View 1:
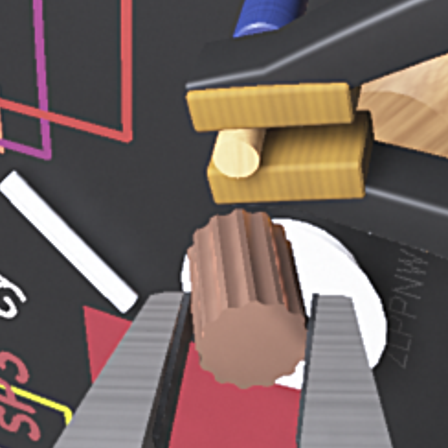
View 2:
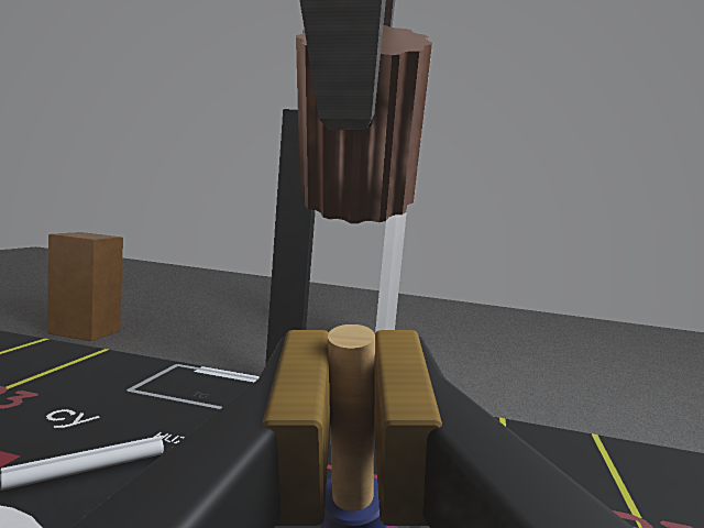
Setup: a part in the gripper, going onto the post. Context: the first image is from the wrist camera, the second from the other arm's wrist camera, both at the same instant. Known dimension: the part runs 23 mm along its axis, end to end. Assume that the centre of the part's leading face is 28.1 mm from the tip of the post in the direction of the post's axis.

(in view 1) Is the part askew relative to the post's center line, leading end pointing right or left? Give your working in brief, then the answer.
Leading end at (240, 253)
20 mm back along its center line: (252, 333)
If it were straight, that would be at (222, 342)
The difference has a component of 27.2 px right
At about 6.57 px/mm, that's 27.2 / 6.57 = 4.1 mm
Its tail end leans asin(4.1 / 20) = 12° that way, so its leading end points left
Final answer: left

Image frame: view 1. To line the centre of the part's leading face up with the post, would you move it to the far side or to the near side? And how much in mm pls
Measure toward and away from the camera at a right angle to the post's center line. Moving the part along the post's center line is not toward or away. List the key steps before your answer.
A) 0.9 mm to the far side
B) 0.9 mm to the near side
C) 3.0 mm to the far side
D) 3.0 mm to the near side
View 1: leading end at (240, 253), post at (235, 159)
View 2: leading end at (357, 194), post at (351, 335)
Let g be the gap along the axis, d the offset away from view 1's camera, and s the offset to the right in view 1
s ≈ 4.4 mm
In view 1 it looks 14.9 mm out along the axis: 0.62 g + 0.79 d - 0.01 s = 14.9
In view 2 it looks 1.1 mm across the axis (right is positive): -0.93 d - 0.38 s = 1.1
Solving: g = 27.9 mm, d = -3.0 mm
Final answer: C

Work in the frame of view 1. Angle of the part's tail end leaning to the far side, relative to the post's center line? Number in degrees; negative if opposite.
-7

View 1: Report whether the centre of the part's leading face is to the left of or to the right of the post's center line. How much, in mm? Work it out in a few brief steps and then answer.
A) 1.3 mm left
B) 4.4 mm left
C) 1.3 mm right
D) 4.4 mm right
Leading end at (240, 253), post at (235, 159)
Gap along the axis ≈ 28.1 mm
Pushed straight on, it lands at (261, 151)
Its miss has a component of 23.2 px right
Scale that way ≈ 5.29 px/mm
Offset = 23.2 / 5.29 = 4.4 mm
Final answer: D
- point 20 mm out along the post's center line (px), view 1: (219, 228)
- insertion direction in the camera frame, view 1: [-0.02, -0.72, 0.69]
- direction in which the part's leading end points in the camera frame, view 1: [-0.25, -0.66, 0.71]
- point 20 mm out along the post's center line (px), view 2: (350, 233)
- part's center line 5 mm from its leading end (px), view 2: (358, 164)
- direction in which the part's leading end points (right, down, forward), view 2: [-0.03, 0.81, 0.58]
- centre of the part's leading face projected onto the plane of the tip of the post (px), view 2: (357, 350)
